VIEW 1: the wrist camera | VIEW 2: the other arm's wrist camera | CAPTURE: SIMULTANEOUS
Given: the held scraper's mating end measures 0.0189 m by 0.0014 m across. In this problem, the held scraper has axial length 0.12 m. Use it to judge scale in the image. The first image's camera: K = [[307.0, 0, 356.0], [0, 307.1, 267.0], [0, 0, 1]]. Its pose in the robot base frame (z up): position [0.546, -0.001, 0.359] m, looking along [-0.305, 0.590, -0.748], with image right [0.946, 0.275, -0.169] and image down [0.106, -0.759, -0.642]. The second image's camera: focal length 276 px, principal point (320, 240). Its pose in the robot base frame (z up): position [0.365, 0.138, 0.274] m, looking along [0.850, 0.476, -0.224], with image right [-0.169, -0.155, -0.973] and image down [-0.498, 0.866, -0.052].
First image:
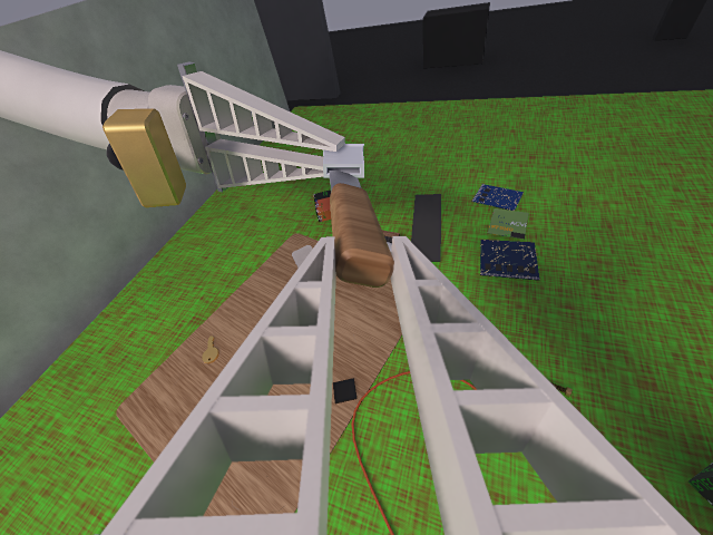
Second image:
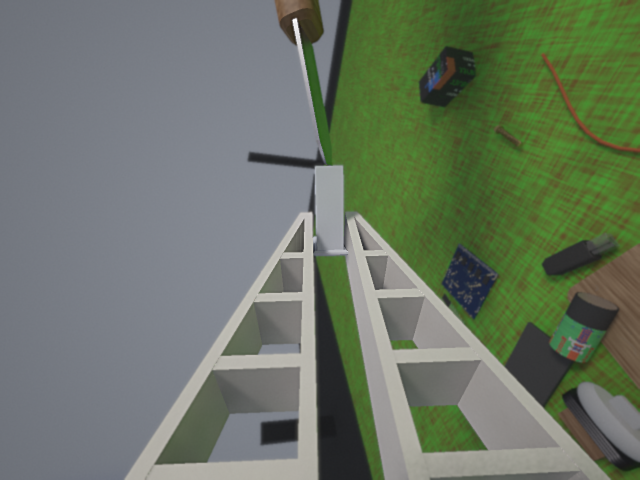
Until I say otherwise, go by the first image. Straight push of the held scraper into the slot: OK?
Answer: No. Swing the held scraper's rear end 3.7° left and 9.9° to the far side, pivoting on its tip. Twist it 17.1° counterclockwise, as seen from its rear end. Then slide it straight in.

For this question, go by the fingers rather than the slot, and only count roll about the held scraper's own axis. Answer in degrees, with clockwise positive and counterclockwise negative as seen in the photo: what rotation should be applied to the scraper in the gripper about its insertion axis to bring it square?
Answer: -16.8°
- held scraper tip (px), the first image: (342, 172)
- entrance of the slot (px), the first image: (343, 170)
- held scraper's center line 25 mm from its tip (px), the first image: (345, 183)
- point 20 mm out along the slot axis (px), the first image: (343, 185)
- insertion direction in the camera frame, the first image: [-0.03, -0.67, 0.74]
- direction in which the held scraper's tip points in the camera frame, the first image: [-0.10, -0.53, 0.84]
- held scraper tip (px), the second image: (328, 165)
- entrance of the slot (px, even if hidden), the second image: (327, 168)
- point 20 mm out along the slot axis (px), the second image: (326, 113)
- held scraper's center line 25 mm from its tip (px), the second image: (315, 97)
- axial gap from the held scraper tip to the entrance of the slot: 1.1 mm
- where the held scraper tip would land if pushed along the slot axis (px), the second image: (328, 168)
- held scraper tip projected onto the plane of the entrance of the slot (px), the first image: (342, 171)

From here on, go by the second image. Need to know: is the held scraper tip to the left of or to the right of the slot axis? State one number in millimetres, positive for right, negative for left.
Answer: 0.5
